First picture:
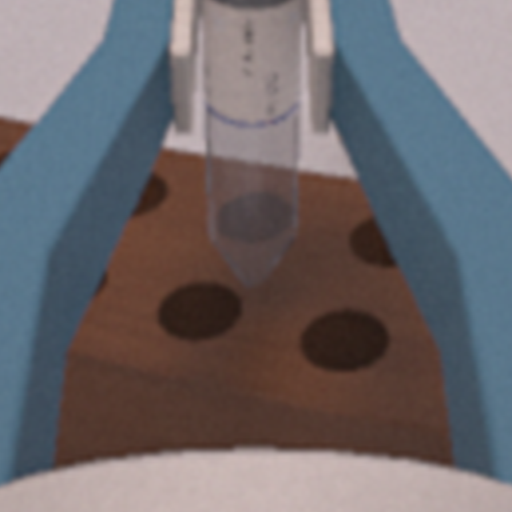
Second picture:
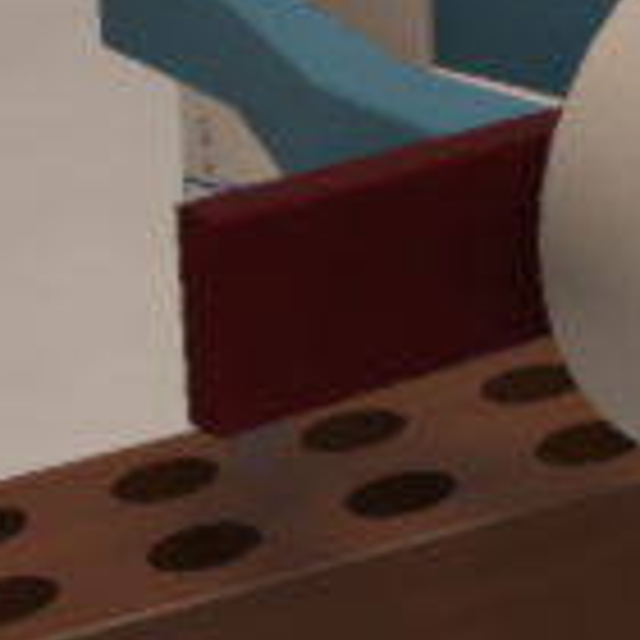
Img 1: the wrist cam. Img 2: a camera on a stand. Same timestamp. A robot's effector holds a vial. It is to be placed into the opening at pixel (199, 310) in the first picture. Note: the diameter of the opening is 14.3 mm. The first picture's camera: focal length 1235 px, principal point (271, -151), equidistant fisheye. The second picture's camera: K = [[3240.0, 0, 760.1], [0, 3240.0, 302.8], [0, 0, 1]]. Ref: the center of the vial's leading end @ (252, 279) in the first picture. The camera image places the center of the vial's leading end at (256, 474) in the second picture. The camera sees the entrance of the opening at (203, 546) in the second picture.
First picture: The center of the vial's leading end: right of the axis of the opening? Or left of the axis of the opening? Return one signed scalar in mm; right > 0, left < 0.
+9
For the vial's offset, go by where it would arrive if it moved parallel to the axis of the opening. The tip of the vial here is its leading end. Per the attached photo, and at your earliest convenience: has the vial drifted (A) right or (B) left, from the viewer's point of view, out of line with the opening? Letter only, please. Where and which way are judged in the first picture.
A
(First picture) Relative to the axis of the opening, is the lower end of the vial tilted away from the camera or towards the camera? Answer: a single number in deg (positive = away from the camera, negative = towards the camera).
+7
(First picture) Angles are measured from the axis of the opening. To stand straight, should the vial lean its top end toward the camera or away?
away
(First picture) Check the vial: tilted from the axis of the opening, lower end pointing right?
No
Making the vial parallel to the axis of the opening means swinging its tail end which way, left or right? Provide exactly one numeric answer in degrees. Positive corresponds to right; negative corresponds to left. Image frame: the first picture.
-5
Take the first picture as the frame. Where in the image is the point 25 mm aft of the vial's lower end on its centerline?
(252, 168)
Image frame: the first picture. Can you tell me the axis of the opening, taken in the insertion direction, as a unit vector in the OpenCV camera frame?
[0.09, 0.92, 0.39]
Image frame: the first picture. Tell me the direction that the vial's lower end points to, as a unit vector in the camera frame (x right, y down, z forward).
[-0.01, 0.87, 0.49]
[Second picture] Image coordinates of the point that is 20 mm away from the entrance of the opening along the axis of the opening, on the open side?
(171, 396)
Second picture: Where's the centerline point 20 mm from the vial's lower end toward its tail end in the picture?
(248, 323)
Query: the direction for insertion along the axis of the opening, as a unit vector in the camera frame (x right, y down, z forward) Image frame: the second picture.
[0.14, 0.93, 0.34]
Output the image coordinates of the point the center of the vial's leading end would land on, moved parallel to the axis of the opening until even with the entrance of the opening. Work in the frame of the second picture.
(265, 518)
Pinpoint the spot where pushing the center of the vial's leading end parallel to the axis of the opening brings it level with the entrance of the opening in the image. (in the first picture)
(256, 305)
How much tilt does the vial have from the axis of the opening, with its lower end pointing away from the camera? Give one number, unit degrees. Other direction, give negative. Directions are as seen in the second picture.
+3
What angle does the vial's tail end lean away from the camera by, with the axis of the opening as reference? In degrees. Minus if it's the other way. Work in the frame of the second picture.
-3
